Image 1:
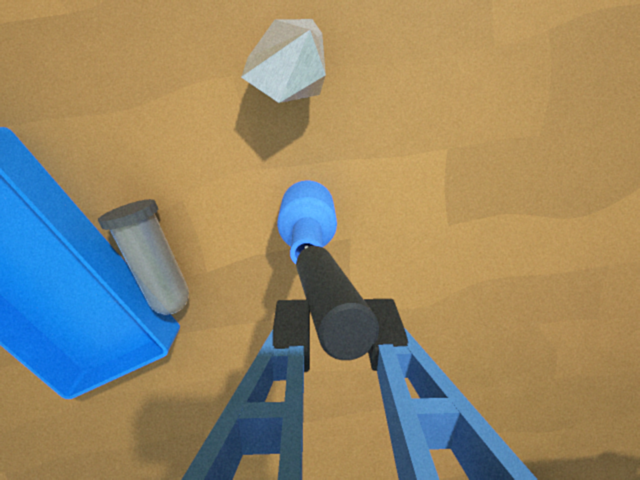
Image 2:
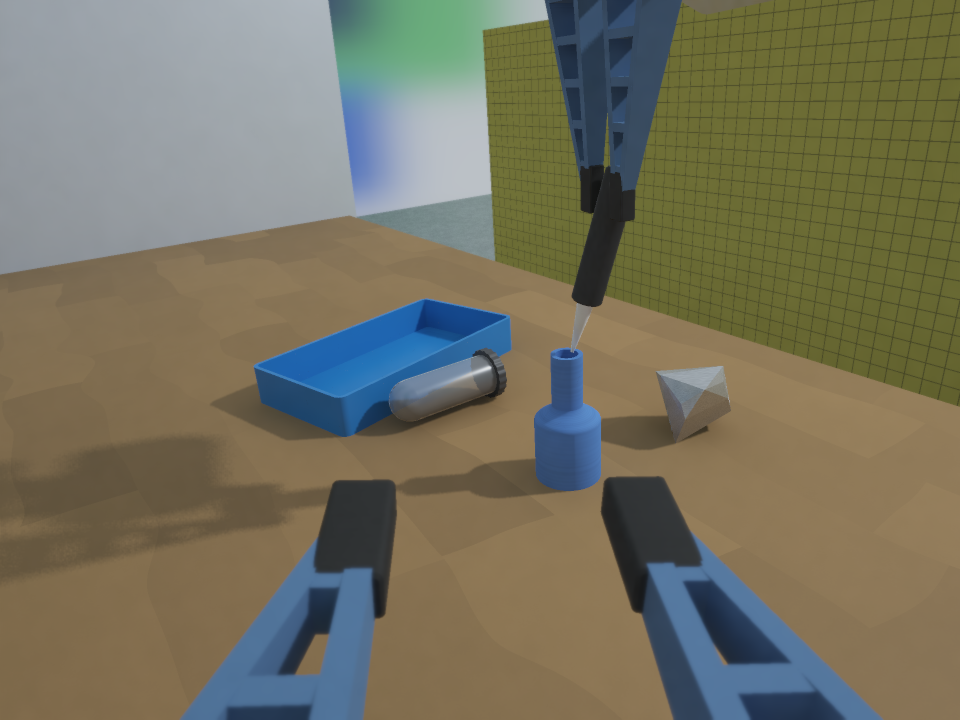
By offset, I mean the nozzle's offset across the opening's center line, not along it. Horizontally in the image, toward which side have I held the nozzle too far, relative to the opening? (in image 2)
The right.

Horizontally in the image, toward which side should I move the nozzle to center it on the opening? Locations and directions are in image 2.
The left.

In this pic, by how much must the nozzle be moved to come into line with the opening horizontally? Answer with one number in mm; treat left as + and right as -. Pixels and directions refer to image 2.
+2.6 mm

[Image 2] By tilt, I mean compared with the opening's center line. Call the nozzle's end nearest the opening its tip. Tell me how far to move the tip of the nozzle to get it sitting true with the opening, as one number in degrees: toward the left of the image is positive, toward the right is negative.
-15°

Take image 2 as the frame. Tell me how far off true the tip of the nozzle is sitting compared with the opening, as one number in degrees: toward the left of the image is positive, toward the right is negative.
15°

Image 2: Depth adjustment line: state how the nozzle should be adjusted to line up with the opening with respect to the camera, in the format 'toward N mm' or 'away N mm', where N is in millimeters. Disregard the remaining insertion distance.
toward 1.6 mm

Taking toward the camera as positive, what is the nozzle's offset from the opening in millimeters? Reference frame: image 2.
-1.6 mm
